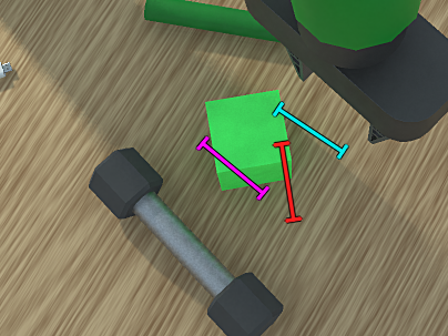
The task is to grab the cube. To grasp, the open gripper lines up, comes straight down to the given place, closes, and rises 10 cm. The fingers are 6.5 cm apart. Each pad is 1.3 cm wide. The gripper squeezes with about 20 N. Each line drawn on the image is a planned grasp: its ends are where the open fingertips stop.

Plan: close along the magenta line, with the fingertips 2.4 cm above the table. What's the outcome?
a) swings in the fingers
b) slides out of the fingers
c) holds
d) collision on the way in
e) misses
b
